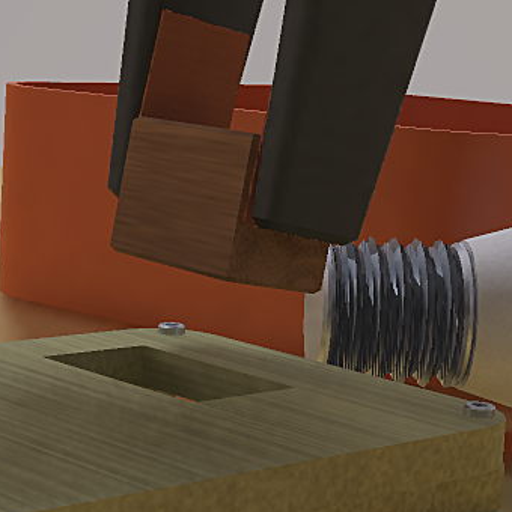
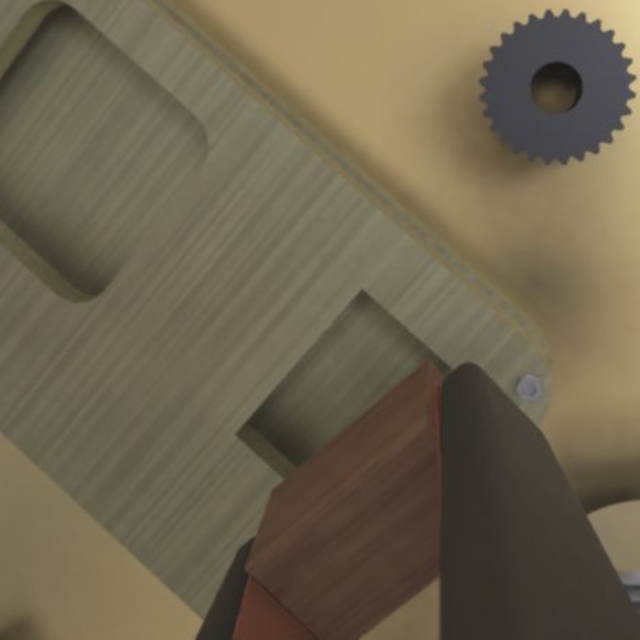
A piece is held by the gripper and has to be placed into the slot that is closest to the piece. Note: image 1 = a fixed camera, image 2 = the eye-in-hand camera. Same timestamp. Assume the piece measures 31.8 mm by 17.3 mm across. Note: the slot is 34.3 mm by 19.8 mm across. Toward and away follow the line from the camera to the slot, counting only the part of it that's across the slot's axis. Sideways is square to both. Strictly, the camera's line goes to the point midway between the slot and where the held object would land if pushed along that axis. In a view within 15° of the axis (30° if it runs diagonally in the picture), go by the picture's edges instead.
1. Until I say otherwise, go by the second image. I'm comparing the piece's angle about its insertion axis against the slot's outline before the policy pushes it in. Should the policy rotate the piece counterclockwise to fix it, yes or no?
Yes.

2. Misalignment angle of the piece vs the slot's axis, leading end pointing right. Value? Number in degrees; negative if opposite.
-9

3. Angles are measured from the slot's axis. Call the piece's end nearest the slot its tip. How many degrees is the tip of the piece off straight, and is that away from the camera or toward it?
3°, toward the camera

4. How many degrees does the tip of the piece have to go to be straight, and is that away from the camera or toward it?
3°, away from the camera

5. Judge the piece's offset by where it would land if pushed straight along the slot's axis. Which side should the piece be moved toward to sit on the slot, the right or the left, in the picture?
left

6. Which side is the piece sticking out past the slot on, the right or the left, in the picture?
right
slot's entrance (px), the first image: [166, 371]
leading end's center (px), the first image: [211, 272]
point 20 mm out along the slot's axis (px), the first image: [173, 236]
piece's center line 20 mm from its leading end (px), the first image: [235, 141]
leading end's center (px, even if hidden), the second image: [388, 463]
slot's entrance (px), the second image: [340, 402]
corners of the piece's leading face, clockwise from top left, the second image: [280, 487], [427, 364], [499, 438], [350, 557]
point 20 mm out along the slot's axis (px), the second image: [311, 445]
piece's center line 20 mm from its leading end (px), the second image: [379, 540]
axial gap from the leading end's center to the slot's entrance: 13.7 mm
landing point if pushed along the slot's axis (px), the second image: [401, 432]
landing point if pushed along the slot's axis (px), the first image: [206, 361]

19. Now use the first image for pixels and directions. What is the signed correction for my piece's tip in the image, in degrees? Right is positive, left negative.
7°

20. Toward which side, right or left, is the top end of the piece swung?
right

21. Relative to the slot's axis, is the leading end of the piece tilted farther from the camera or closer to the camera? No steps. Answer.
closer

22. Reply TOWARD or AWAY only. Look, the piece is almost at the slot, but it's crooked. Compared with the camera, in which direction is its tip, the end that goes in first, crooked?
TOWARD
